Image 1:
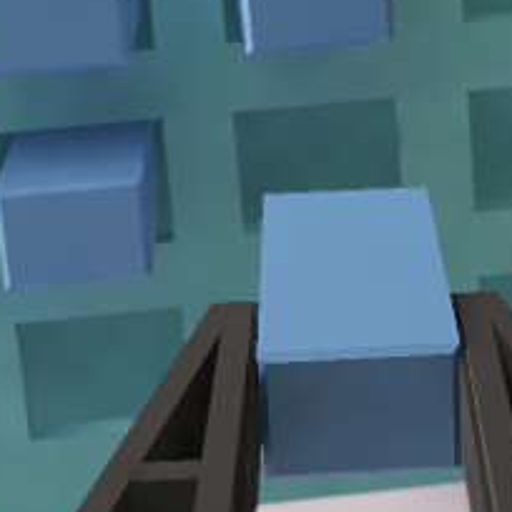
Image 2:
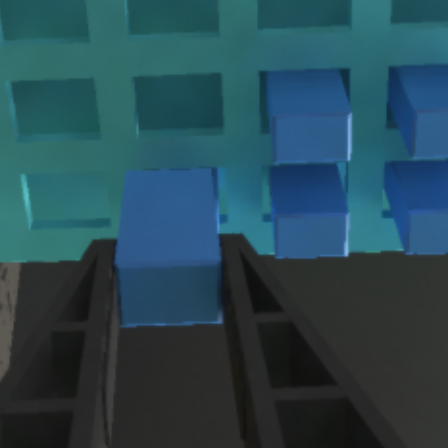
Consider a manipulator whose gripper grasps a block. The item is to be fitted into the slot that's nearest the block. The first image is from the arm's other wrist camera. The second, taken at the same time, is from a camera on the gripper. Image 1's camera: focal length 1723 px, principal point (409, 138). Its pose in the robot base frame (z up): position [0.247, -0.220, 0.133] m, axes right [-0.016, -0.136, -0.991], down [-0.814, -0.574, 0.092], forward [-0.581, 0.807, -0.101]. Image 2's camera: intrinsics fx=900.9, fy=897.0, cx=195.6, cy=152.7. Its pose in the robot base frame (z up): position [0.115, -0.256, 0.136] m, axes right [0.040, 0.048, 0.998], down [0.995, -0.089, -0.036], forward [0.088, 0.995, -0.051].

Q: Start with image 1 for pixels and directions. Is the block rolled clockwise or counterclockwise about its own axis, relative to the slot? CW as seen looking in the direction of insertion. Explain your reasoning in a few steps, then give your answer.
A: Across its tip, its midline runs from (273, 245) to (420, 238)
Matched to the slot, that would run from (273, 247) to (420, 236)
So it's rolled about 2° clockwise
=> Clockwise
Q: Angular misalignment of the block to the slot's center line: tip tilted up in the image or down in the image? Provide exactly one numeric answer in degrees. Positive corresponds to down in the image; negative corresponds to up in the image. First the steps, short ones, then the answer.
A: Tip at (347, 241)
30 mm back along its center line: (358, 376)
If it were straight, that would be at (377, 346)
The difference has a component of 29.7 px down in the image
At about 11.26 px/mm, that's 29.7 / 11.26 = 2.6 mm
Its rear end leans asin(2.6 / 30) = 5° that way, so its tip points up in the image
=> -5
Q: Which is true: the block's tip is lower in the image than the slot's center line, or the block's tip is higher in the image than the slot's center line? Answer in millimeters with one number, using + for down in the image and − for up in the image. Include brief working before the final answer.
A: Tip at (347, 241), slot at (321, 166)
Gap along the axis ≈ 38.0 mm
Pushed straight in, it lands at (320, 150)
Its miss has a component of 15.4 px up in the image
Scale that way ≈ 7.96 px/mm
Offset = 15.4 / 7.96 = 1.9 mm
=> -1.9
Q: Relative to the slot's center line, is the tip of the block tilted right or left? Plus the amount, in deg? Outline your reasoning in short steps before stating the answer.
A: Tip at (347, 241)
30 mm back along its center line: (358, 376)
If it were straight, that would be at (377, 346)
The difference has a component of 19.4 px left
At about 11.91 px/mm, that's 19.4 / 11.91 = 1.6 mm
Its rear end leans asin(1.6 / 30) = 3° that way, so its tip points right
=> 3° right
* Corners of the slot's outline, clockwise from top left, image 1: (232, 111), (399, 96), (407, 219), (243, 235)
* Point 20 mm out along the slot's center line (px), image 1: (334, 211)
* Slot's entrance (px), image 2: (178, 106)
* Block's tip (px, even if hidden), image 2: (169, 195)
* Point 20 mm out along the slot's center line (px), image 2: (173, 144)
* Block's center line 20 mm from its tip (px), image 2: (169, 244)
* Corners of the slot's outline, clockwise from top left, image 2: (131, 76), (221, 72), (224, 135), (137, 138)
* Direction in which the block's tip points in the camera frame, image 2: [-0.03, -0.37, 0.93]
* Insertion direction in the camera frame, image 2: [0.03, -0.45, 0.89]
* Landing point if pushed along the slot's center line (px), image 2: (178, 113)
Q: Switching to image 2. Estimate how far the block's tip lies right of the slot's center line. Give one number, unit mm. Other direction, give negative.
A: 0.3
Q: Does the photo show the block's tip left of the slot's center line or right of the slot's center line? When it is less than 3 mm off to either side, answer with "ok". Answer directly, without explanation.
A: ok
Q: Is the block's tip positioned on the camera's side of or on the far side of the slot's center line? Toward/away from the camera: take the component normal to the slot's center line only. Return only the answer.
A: Far side
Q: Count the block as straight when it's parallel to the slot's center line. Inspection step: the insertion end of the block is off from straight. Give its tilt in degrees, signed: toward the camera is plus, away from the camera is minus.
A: -5°
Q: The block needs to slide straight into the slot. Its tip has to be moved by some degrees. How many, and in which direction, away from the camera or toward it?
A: 5 degrees, toward the camera.
